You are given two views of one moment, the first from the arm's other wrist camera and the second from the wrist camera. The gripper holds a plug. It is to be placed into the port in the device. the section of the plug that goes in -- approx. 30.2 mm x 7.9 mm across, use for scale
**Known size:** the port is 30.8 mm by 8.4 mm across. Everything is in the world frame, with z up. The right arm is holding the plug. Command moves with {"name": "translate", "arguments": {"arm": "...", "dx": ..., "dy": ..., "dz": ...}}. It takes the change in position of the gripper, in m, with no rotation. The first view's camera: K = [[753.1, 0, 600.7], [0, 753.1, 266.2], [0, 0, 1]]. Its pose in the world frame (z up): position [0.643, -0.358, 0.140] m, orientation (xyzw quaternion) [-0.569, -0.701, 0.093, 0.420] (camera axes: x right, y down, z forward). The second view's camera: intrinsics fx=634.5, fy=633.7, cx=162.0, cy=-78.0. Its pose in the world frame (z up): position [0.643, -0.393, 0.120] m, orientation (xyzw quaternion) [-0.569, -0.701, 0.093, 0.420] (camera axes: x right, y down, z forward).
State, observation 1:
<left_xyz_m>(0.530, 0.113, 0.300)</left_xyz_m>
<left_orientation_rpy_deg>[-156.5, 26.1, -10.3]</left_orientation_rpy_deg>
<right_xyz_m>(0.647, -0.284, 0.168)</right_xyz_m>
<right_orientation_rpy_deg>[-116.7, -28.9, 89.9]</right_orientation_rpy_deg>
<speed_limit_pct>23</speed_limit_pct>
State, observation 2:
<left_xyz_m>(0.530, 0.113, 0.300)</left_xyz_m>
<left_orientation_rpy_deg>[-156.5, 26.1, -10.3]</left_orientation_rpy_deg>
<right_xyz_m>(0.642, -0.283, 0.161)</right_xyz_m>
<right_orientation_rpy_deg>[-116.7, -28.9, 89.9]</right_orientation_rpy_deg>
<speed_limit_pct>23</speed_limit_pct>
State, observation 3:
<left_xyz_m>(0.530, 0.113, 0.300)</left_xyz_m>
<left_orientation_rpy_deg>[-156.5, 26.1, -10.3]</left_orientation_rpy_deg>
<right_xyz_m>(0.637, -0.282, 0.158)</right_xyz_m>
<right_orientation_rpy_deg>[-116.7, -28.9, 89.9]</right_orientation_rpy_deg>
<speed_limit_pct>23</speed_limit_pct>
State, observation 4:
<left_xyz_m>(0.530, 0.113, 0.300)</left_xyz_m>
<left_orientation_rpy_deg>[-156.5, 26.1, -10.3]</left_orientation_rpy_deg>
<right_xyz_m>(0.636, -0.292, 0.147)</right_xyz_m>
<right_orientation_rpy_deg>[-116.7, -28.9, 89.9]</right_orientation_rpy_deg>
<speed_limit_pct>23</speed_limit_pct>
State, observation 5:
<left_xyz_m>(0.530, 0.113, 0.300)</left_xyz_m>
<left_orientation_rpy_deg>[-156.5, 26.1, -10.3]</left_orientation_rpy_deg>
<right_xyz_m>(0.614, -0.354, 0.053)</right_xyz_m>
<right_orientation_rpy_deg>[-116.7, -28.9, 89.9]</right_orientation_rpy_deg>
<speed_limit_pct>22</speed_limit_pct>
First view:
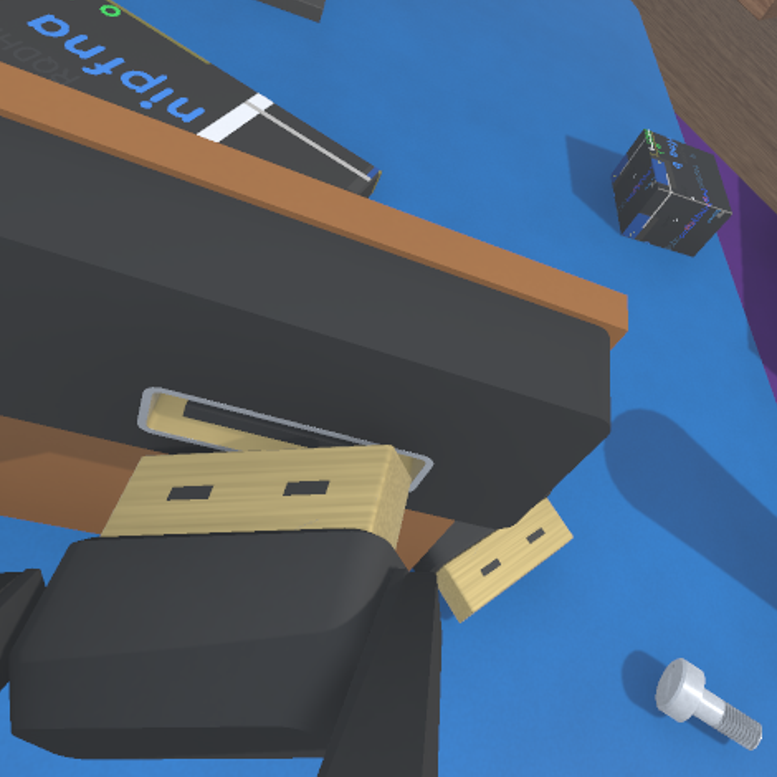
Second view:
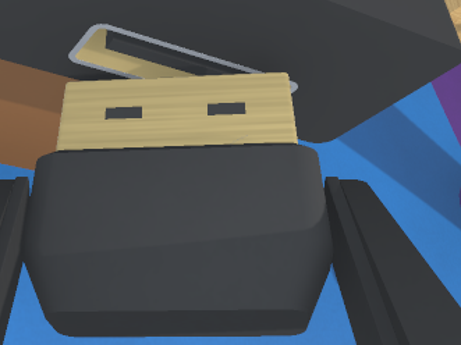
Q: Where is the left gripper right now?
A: (0.530, 0.113, 0.300)
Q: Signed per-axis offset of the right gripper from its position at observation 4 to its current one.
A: (-0.022, -0.062, -0.094)
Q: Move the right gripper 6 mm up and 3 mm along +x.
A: {"name": "translate", "arguments": {"arm": "right", "dx": 0.003, "dy": 0.000, "dz": 0.006}}
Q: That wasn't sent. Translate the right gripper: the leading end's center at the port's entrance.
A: {"name": "translate", "arguments": {"arm": "right", "dx": -0.002, "dy": 0.000, "dz": 0.002}}
